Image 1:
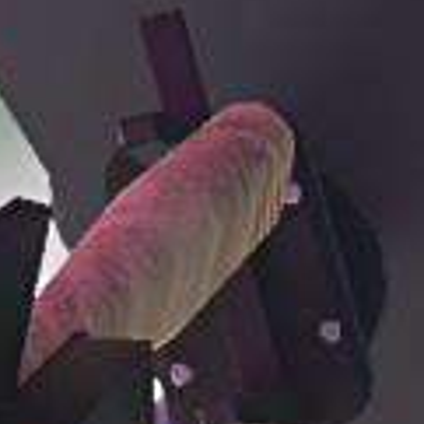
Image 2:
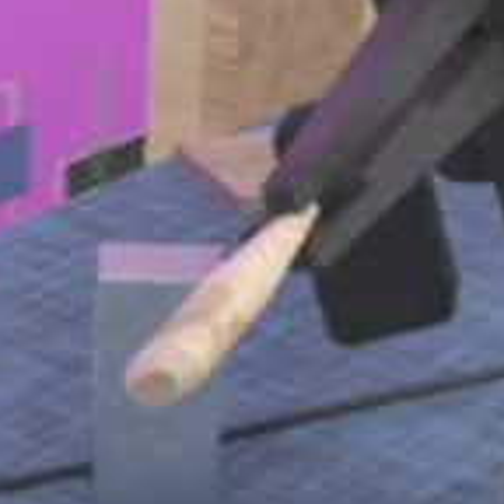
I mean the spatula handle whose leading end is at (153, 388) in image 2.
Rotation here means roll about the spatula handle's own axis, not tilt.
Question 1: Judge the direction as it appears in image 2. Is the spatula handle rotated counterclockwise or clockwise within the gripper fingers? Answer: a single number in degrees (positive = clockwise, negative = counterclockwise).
-15
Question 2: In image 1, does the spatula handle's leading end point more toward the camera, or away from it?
Away
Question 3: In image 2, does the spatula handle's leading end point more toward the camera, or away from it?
Toward
